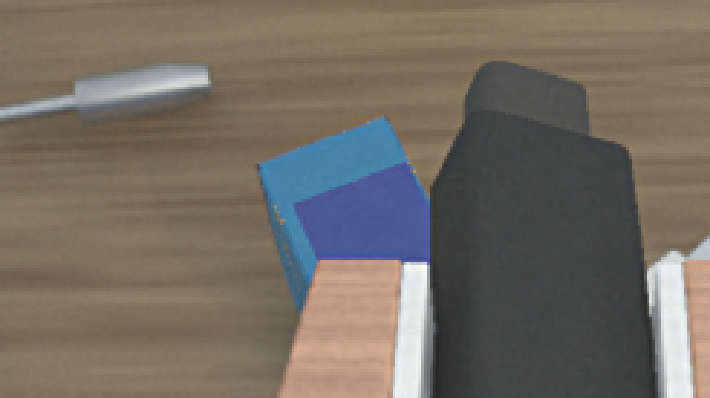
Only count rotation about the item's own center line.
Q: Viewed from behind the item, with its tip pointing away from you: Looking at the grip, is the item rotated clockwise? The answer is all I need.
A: yes
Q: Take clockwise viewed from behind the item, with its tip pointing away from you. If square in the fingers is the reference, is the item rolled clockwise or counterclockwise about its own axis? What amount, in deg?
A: 23° clockwise
